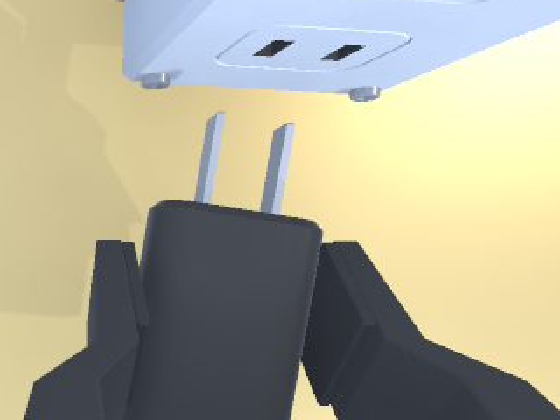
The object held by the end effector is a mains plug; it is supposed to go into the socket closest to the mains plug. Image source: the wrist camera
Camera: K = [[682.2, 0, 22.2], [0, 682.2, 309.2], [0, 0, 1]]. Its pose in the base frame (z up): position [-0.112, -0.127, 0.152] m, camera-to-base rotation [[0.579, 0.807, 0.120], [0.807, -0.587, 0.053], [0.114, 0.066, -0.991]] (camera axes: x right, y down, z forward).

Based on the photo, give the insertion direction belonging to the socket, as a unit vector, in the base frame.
[-0.80, 0.60, 0.00]
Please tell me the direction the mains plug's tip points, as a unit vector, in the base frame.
[-0.72, 0.70, 0.01]
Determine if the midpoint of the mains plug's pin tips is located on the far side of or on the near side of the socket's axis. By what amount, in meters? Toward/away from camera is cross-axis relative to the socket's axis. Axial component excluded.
far side, 0.0025 m
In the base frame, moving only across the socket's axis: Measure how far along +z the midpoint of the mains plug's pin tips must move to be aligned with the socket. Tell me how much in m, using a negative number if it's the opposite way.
0.0062
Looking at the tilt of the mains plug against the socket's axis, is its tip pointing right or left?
right
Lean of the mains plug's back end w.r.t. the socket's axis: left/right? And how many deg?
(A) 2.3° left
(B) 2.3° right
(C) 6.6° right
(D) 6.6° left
D
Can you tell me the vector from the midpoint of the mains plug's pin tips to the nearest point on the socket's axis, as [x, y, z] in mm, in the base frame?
[4.2, 5.6, 6.2]
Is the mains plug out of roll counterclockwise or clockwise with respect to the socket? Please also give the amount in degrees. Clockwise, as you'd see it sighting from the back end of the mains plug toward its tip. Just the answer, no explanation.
counterclockwise, 5.4°
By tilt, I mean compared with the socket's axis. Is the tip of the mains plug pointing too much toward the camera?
No
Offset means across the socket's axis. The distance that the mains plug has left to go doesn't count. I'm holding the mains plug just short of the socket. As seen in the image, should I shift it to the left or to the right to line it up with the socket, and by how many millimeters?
To the right, 9.0 mm
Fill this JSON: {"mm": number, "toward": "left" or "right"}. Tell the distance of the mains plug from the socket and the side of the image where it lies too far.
{"mm": 9.0, "toward": "left"}
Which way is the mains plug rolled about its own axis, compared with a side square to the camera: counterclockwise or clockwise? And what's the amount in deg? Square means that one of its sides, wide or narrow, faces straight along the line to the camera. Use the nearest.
clockwise, 17.5°
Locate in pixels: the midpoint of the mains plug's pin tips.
(250, 120)
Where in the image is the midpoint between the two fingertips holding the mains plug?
(214, 285)
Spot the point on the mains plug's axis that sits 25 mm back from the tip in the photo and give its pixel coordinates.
(227, 255)
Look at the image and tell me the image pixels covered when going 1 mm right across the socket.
6.2
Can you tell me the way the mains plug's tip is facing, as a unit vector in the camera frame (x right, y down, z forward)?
[0.15, -0.99, -0.06]
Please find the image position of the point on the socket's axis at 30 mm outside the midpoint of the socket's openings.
(298, 223)
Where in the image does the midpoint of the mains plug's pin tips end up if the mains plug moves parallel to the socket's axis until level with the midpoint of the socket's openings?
(253, 59)
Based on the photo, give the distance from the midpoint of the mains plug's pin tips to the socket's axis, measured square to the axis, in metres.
0.0093 m
